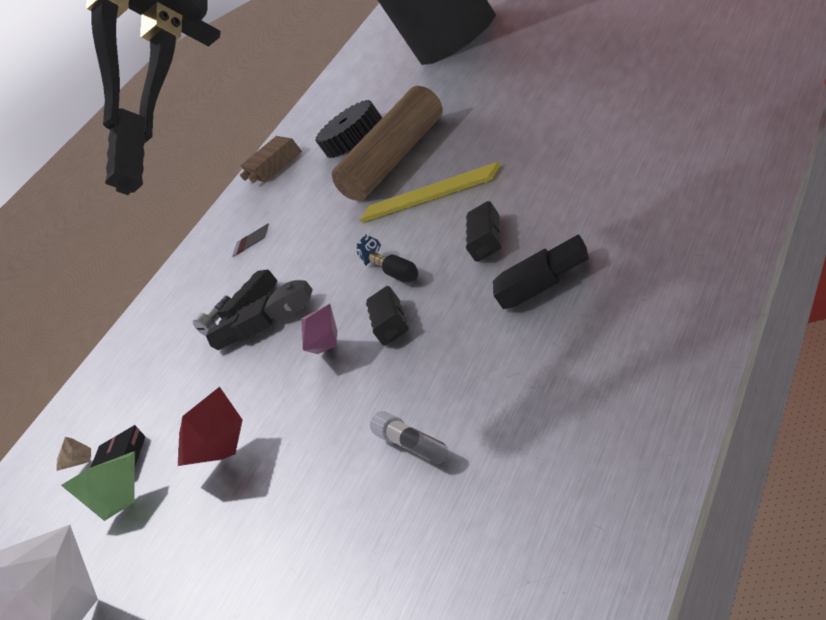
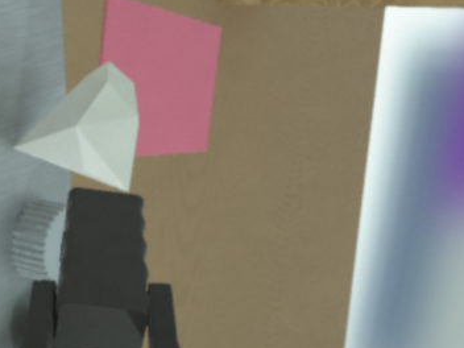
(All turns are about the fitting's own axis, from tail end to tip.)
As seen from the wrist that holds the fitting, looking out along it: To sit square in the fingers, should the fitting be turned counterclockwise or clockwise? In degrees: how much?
7° counterclockwise
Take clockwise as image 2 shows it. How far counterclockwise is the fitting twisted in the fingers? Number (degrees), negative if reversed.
-7
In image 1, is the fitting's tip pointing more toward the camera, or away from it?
toward
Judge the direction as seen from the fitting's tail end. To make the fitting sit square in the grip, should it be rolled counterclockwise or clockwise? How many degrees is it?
7° counterclockwise
